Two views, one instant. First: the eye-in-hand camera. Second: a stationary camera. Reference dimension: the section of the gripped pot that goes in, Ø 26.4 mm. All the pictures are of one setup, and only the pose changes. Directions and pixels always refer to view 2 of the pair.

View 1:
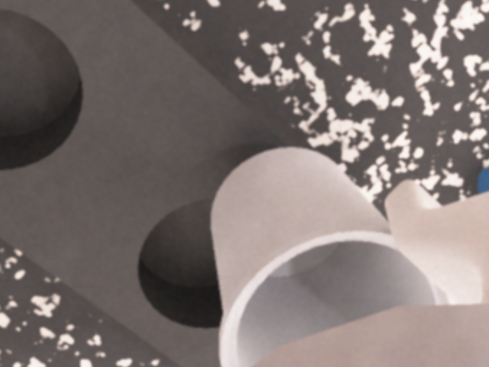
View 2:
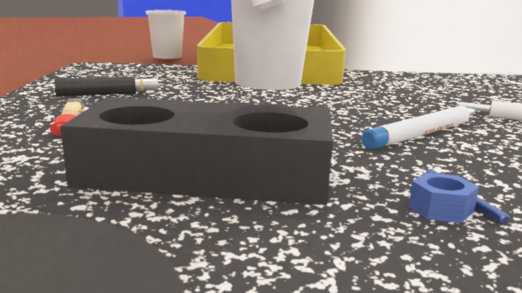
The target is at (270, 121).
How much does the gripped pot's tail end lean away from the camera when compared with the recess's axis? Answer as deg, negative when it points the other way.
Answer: +0.3
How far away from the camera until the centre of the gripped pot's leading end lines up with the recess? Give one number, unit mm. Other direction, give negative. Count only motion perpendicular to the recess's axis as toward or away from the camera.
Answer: -19.2
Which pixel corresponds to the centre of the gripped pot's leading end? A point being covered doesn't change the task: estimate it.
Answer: (267, 83)
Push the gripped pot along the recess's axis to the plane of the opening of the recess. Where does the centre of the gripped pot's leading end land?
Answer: (266, 109)

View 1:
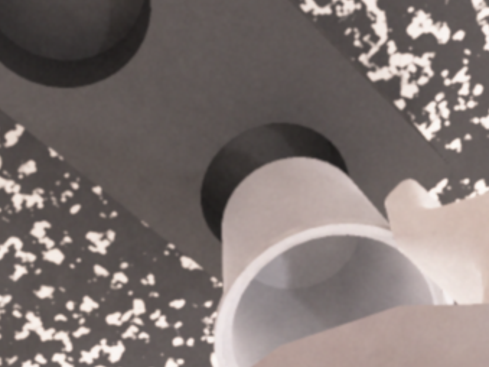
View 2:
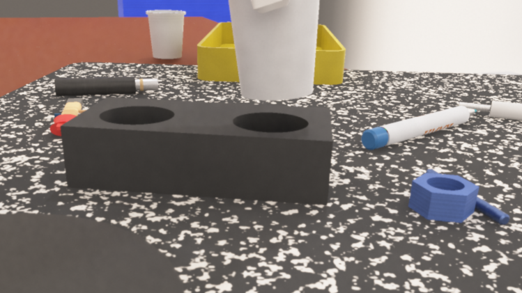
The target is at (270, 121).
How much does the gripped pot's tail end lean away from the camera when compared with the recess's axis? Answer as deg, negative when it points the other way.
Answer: +1.0
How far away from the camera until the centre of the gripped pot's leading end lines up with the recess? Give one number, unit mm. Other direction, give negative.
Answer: +0.1
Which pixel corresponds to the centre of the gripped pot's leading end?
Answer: (276, 92)
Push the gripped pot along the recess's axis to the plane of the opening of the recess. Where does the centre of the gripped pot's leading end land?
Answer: (275, 122)

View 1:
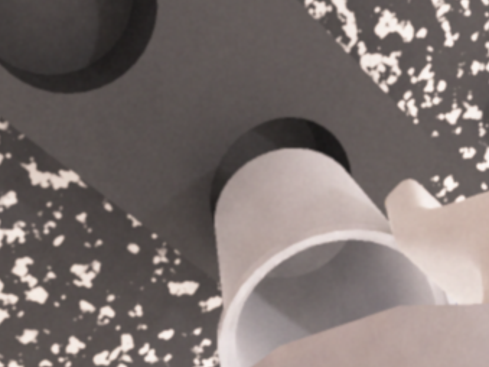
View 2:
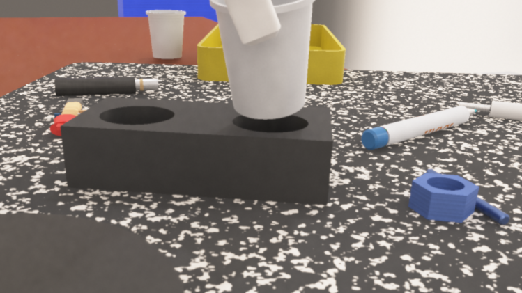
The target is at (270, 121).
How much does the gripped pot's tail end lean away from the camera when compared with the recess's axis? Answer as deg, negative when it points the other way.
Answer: -12.6
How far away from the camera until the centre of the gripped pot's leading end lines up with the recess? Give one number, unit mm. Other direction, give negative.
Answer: +2.9
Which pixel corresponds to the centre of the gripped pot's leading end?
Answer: (269, 102)
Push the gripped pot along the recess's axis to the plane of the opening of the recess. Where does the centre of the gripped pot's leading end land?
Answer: (268, 123)

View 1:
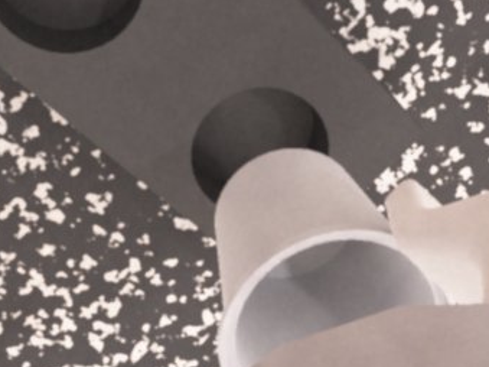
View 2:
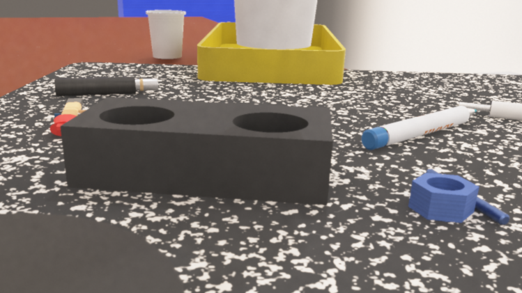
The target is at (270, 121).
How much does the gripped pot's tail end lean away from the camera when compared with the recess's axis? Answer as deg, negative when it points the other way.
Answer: 0.0
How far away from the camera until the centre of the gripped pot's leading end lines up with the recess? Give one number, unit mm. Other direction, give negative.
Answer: 0.0
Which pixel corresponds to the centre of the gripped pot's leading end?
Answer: (273, 44)
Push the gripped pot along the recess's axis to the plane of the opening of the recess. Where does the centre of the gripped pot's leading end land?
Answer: (270, 121)
